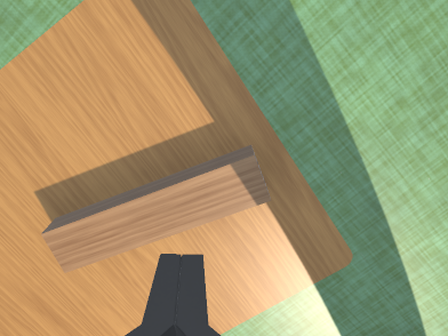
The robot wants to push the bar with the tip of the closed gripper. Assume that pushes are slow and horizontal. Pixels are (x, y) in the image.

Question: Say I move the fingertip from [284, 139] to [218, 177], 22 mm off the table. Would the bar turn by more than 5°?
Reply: No

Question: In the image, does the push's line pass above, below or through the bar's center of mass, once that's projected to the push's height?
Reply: Through it

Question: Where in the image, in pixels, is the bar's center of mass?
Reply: [156, 209]
